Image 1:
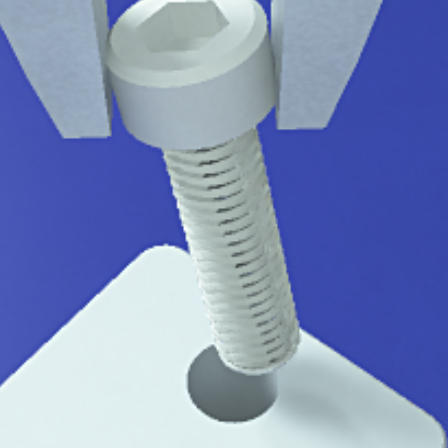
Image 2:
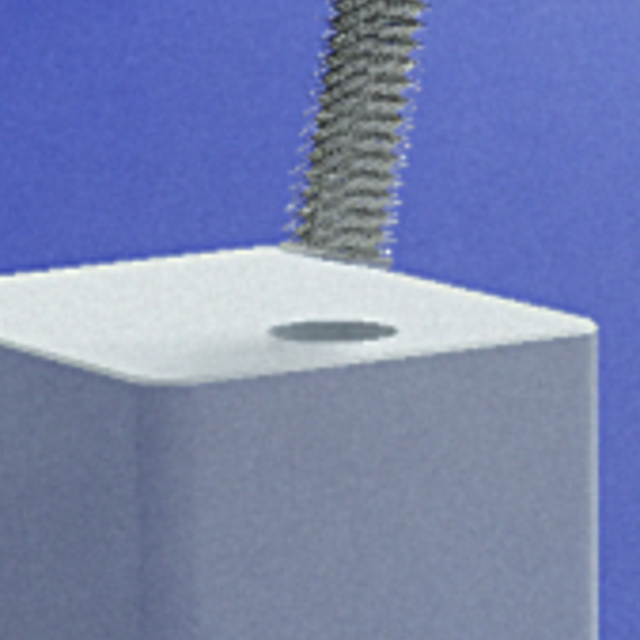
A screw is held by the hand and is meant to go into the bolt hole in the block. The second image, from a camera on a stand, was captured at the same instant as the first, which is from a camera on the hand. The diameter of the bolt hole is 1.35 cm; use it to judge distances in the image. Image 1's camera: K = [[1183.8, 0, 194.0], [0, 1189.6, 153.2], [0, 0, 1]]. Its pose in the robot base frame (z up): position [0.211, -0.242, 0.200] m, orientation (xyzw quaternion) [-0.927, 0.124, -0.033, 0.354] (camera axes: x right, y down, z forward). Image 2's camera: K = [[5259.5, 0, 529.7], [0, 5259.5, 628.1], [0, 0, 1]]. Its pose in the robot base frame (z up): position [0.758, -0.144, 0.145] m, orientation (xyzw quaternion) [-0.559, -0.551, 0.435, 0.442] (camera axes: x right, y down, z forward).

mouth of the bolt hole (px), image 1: (233, 380)
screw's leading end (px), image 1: (258, 342)
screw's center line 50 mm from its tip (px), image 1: (188, 53)
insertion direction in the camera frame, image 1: [0.03, 0.66, 0.75]
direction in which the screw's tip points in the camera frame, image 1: [0.19, 0.75, 0.64]
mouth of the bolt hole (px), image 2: (332, 331)
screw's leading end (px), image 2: (334, 260)
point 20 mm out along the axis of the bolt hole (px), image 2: (330, 134)
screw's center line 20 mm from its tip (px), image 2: (368, 61)
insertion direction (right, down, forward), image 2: [0.00, 0.97, 0.23]
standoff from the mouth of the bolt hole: 8 mm
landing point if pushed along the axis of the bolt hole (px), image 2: (335, 338)
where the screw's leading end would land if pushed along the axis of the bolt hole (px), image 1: (257, 372)

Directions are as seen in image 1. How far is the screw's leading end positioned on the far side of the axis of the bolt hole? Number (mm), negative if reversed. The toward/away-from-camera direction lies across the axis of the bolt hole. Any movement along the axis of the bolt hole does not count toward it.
1

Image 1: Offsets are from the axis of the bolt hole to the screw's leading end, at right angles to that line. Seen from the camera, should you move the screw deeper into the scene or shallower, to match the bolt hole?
Shallower

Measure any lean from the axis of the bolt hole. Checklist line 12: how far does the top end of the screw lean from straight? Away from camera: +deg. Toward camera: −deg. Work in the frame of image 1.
7.5°

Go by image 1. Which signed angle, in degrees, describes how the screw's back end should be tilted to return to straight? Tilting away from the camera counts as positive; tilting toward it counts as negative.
-7.5°

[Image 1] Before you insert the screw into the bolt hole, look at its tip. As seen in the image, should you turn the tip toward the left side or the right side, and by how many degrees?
The left side, 9.8 degrees

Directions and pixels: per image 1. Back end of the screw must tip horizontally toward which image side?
Right
